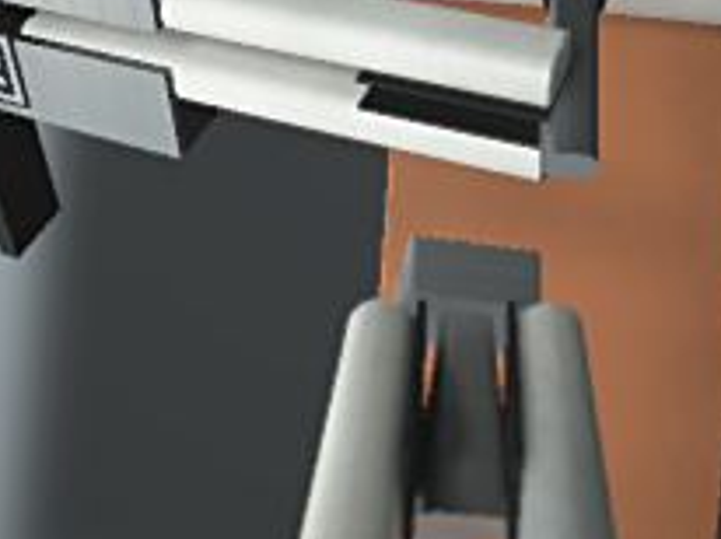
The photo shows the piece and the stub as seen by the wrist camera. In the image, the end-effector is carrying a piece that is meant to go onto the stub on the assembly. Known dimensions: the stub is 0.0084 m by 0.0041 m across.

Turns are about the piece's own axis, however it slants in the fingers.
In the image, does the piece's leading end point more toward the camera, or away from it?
away
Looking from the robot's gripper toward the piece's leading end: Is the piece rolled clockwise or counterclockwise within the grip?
clockwise
